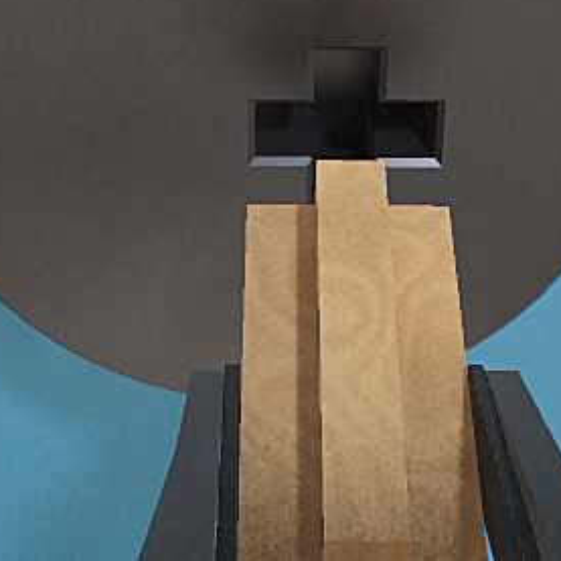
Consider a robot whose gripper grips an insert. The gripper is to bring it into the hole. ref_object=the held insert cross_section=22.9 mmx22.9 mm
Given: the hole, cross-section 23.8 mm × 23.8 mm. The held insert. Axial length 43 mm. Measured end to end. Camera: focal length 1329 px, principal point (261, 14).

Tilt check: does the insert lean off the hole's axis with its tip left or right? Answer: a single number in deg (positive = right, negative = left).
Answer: 2

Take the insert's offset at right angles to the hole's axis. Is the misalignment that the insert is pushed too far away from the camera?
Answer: No

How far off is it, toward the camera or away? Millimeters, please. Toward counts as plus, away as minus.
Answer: +0.8 mm

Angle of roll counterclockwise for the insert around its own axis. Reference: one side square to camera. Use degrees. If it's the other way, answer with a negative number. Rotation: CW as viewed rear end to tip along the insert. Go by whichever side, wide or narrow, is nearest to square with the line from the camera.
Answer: -4

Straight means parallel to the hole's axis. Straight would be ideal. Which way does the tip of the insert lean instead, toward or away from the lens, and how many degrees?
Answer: Toward the lens, 17°
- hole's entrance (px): (345, 133)
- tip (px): (346, 225)
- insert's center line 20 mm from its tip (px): (352, 378)
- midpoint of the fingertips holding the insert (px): (352, 402)
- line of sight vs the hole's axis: 31 degrees
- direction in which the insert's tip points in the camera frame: [0.02, -0.68, 0.73]
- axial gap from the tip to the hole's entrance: 21.9 mm
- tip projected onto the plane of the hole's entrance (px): (337, 129)
